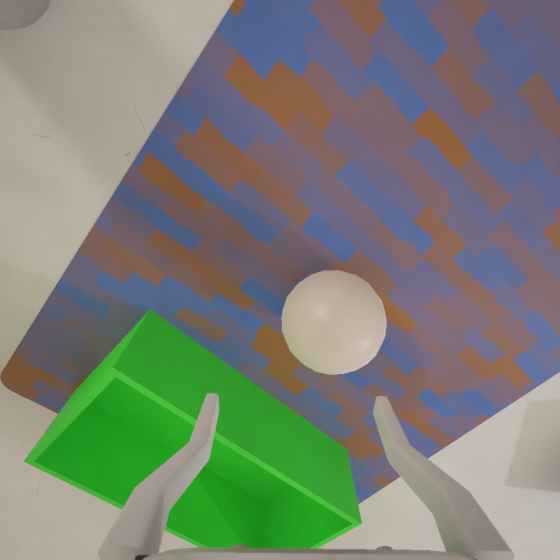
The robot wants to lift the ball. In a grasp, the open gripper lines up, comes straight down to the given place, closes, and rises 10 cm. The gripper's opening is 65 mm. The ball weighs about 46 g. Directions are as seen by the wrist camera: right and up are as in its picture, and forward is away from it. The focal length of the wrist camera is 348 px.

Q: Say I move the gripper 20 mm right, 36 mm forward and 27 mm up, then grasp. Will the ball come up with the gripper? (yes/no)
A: yes
